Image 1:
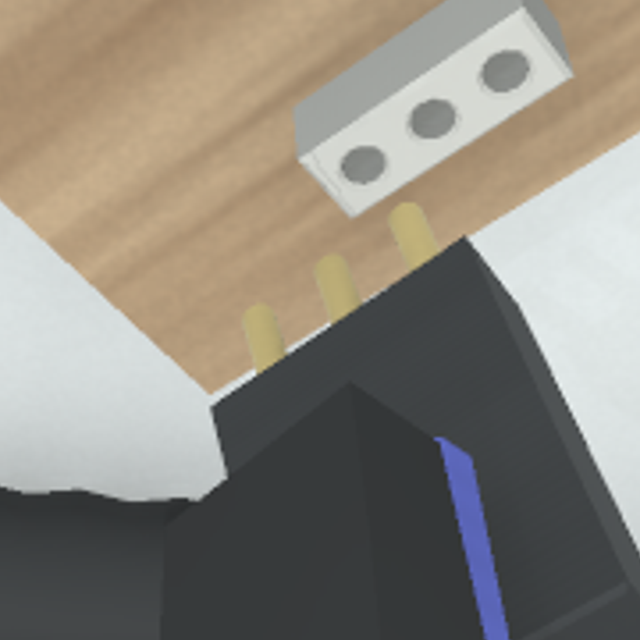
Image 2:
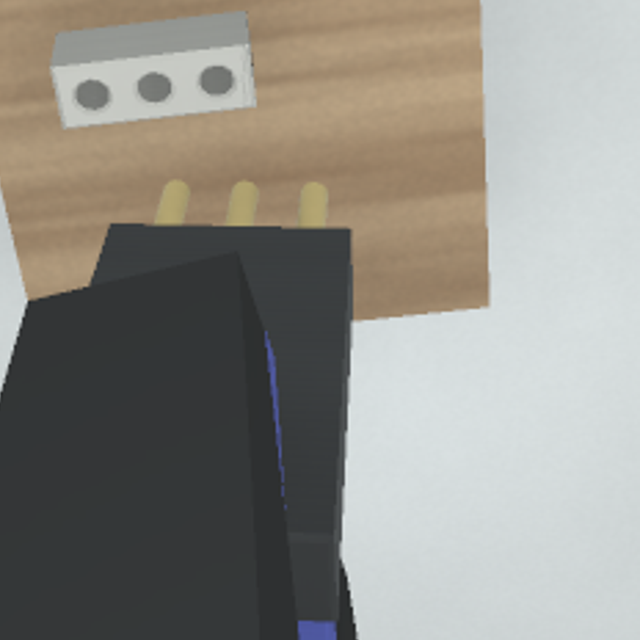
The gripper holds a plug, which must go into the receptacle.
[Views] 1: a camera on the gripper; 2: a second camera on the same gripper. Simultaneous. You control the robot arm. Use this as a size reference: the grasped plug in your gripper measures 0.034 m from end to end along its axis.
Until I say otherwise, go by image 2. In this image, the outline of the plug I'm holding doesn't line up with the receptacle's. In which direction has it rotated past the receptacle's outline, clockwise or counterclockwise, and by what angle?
Clockwise, 3°.

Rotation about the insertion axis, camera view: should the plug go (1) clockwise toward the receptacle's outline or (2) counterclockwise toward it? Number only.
2

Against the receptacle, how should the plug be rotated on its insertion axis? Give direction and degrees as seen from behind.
Anticlockwise 3°

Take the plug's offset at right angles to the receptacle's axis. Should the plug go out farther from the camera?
No

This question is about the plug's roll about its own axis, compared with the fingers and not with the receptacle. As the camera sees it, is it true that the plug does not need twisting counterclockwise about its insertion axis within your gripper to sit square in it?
No

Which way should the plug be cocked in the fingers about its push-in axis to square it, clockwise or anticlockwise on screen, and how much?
anticlockwise, 12°

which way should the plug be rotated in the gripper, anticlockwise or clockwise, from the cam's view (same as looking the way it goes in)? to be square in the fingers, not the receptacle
anticlockwise

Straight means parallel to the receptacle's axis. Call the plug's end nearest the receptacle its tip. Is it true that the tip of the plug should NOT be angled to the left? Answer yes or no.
no

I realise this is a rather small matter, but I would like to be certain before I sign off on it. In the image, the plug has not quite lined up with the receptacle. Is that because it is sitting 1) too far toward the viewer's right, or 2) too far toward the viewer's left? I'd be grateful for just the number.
1
